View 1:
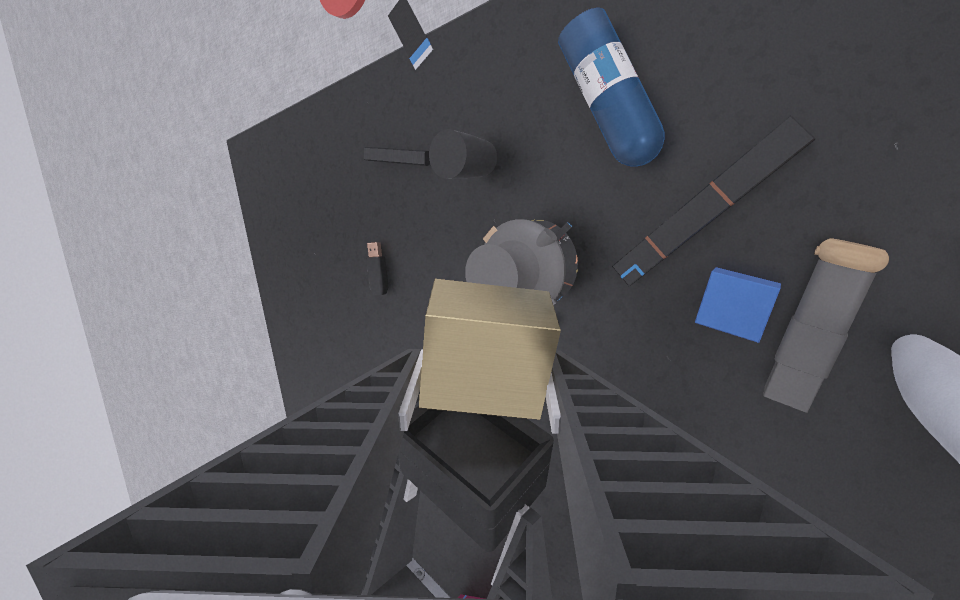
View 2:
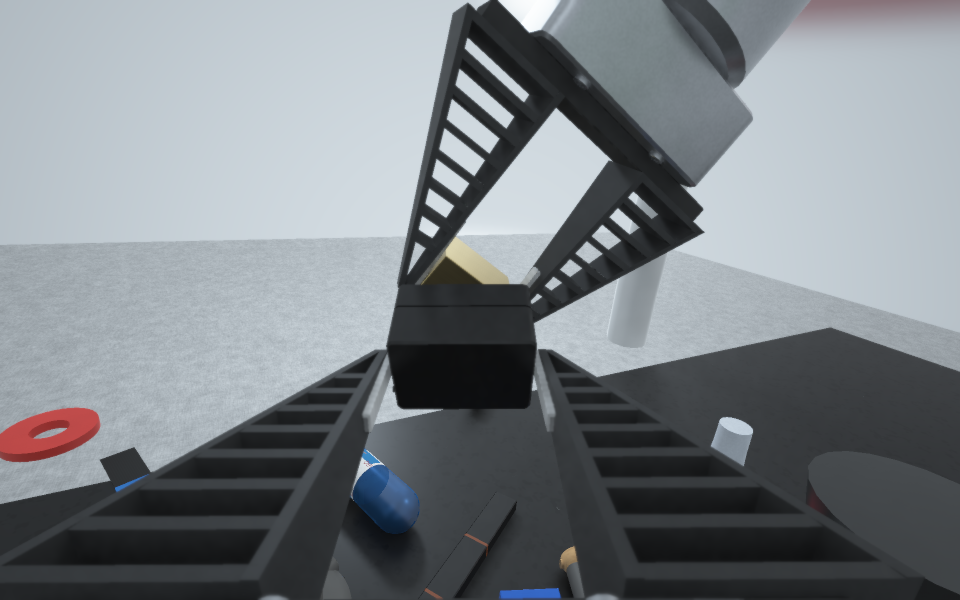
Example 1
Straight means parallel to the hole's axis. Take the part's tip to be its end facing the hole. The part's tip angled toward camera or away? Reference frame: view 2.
toward
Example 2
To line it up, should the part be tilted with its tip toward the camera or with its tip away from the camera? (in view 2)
Tilt it 13° with its tip away from the camera.
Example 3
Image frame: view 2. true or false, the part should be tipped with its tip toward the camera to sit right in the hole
false
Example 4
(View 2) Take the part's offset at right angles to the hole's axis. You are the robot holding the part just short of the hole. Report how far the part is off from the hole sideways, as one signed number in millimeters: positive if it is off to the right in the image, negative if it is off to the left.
-0.8 mm
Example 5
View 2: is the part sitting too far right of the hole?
no
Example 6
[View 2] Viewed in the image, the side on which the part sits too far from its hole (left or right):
Left
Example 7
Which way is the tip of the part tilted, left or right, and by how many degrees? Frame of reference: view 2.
Right, 2 degrees
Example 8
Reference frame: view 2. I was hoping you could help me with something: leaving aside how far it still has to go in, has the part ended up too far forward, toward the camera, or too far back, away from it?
back
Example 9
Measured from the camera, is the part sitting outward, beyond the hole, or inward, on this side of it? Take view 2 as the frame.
Outward
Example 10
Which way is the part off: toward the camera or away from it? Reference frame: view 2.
Away from the camera, 4.8 mm.
